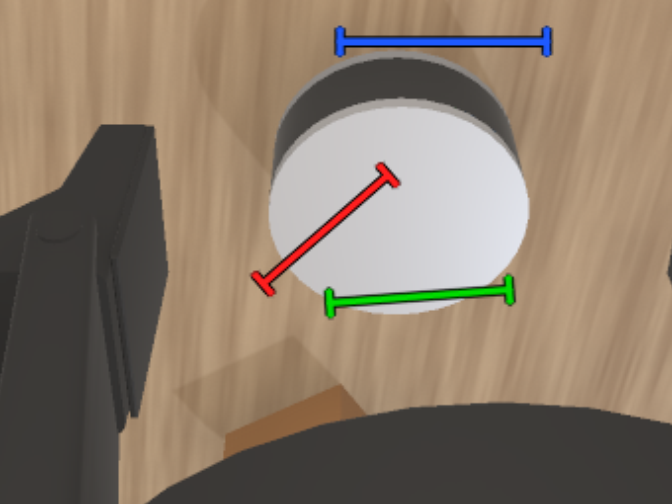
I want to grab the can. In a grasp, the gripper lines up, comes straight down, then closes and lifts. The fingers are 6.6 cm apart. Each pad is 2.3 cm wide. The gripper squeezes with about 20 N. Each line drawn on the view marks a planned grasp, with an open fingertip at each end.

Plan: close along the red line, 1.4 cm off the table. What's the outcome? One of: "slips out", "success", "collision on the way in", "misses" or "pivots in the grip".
collision on the way in
